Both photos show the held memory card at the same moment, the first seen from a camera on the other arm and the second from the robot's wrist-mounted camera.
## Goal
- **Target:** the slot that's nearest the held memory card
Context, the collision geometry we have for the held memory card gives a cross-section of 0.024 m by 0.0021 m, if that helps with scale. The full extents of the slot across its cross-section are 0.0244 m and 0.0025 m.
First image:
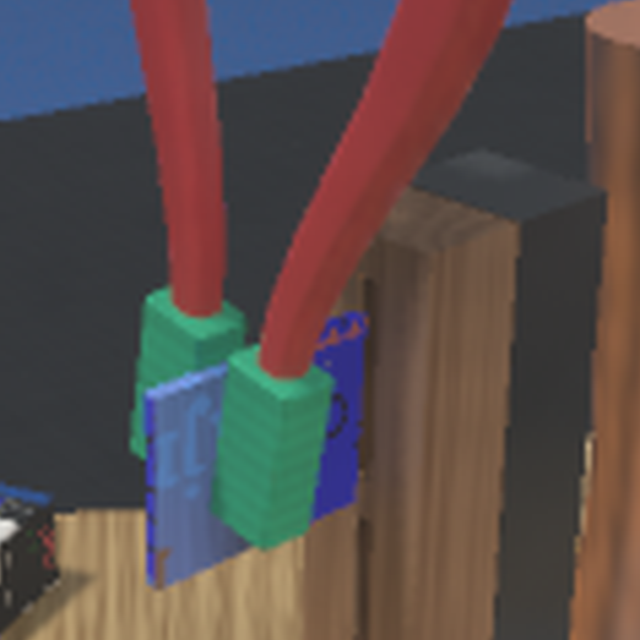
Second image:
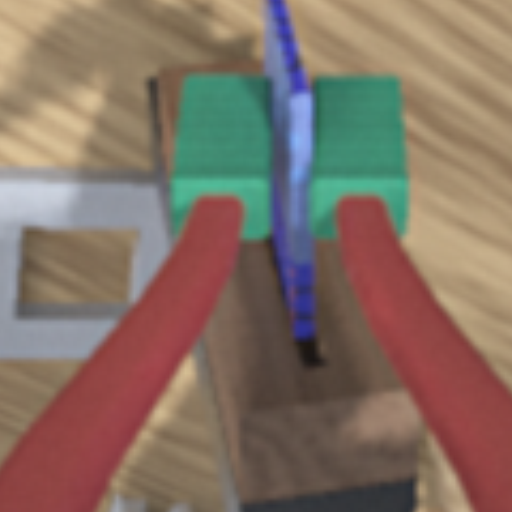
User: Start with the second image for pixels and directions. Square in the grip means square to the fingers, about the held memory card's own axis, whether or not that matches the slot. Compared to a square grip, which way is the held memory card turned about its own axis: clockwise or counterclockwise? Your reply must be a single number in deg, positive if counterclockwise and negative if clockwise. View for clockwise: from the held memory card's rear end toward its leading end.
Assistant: 8

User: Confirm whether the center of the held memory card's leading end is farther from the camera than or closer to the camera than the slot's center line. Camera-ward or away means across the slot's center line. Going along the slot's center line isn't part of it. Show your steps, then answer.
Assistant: The second image: leading end at [290, 270], slot at [293, 296]
The first image: leading end at [355, 407], slot at [366, 381]
Let g be the gap along the axis, d the offset away from the second image's camera, and s the offset to the right in the second image
s ≈ -0.4 mm
In the second image it looks 3.1 mm out along the axis: 0.76 g + 0.65 d = 3.1
In the first image it looks 2.4 mm across the axis (down is positive): 0.74 d - 0.67 s = 2.4
Solving: g = 1.6 mm, d = 2.9 mm
So: Farther

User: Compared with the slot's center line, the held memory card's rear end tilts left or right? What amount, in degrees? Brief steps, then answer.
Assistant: Leading end at [290, 270]
30 mm back along its center line: [285, 51]
If it were straight, that would be at [288, 53]
The difference has a component of 2.6 px left
At about 9.4 px/mm, that's 2.6 / 9.4 = 0.3 mm
Its rear end leans asin(0.3 / 30) = 1° that way, so its leading end points right
So: 1 deg left

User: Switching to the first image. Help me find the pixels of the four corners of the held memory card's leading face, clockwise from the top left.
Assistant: [354, 309], [367, 315], [356, 501], [344, 494]

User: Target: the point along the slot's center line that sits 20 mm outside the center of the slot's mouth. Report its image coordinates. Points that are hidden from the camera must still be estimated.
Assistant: [240, 430]

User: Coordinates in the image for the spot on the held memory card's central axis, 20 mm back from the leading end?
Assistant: [230, 460]

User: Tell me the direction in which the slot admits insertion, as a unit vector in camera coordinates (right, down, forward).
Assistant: [0.76, -0.39, 0.52]

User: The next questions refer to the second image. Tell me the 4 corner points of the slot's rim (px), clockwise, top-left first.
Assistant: [264, 233], [284, 231], [325, 365], [303, 368]

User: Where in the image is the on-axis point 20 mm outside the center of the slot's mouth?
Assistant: [292, 157]

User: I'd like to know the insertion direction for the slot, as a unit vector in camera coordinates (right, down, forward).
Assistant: [0.00, 0.88, 0.47]

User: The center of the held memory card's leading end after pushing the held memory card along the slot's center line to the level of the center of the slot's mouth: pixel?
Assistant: [290, 280]

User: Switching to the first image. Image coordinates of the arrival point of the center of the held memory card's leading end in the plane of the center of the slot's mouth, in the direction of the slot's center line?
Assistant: [364, 404]
